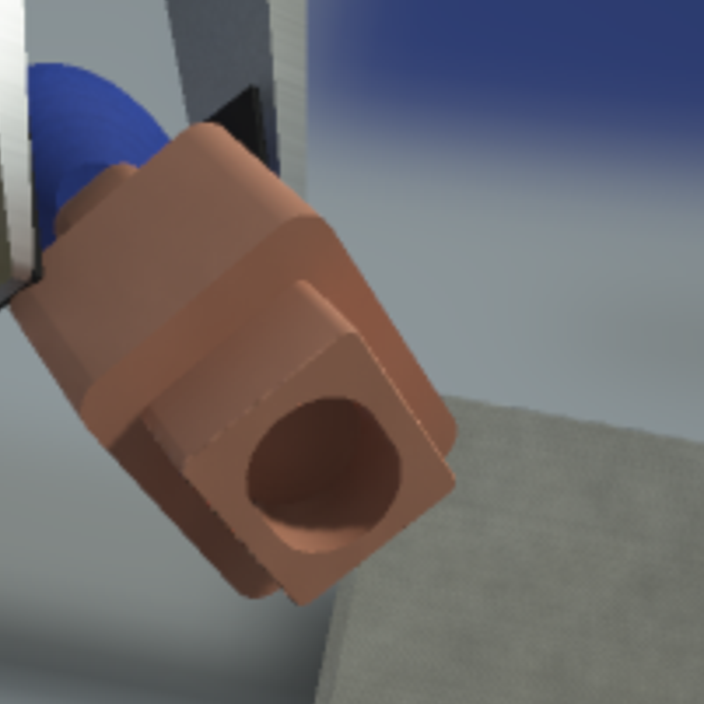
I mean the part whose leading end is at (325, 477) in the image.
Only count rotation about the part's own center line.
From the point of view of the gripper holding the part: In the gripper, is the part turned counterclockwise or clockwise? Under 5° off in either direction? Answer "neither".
counterclockwise
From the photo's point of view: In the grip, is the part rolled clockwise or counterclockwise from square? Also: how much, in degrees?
29° clockwise
